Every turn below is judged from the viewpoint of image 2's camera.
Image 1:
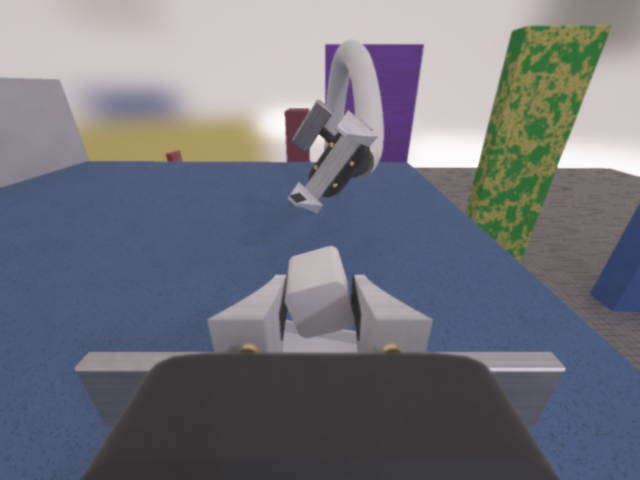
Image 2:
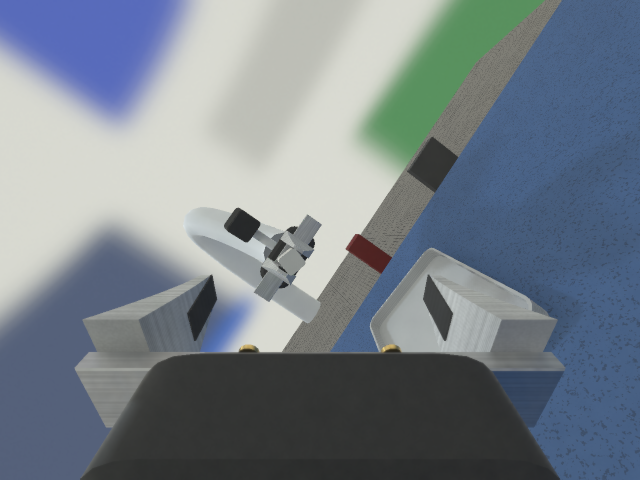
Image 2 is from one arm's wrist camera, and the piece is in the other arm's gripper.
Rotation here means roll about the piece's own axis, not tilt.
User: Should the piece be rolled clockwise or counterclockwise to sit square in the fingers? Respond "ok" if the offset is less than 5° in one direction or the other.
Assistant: counterclockwise
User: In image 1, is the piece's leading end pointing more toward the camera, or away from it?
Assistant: away
